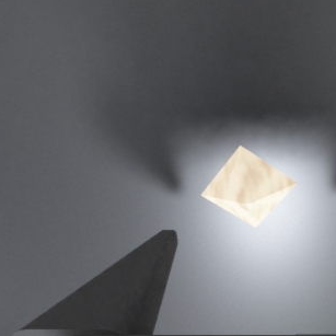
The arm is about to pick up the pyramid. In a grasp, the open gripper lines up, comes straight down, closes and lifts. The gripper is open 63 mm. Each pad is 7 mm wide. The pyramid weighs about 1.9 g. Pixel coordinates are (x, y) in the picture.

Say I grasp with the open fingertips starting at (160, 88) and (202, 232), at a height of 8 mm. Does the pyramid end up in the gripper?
No
